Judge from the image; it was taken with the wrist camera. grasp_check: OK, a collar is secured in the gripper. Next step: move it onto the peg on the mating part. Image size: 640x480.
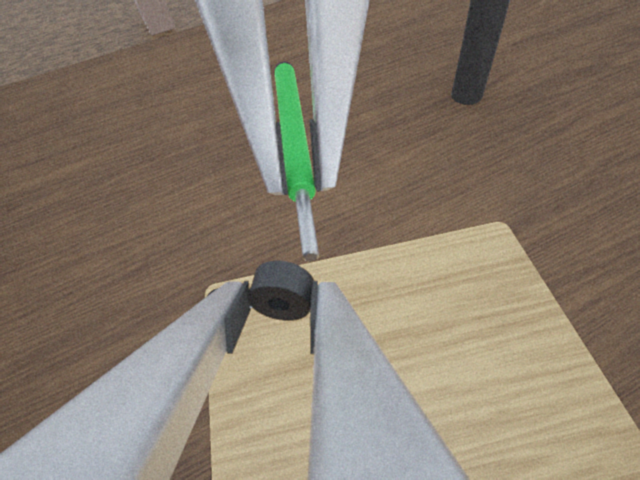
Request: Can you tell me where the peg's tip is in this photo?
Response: (311, 257)
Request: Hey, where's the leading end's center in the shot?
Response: (285, 278)
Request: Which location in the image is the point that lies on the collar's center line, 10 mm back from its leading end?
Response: (279, 303)
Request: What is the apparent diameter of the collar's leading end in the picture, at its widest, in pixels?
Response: 61
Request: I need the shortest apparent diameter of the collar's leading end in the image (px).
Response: 34
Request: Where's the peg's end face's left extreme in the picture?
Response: (304, 257)
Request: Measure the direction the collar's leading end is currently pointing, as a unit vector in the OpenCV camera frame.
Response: [0.14, -0.75, 0.65]
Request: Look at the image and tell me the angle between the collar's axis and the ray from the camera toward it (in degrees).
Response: 56
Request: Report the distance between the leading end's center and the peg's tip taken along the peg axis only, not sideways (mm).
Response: 8.0
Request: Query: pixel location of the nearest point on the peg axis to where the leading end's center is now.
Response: (313, 275)
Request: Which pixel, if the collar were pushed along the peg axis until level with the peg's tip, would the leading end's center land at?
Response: (283, 260)
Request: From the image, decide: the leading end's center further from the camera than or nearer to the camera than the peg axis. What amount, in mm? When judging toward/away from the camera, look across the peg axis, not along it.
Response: 0.3 mm further
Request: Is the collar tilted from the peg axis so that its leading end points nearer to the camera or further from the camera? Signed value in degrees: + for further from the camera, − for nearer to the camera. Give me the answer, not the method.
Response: 1
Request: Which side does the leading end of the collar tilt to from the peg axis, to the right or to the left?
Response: right
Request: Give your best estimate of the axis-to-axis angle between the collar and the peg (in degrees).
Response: 16
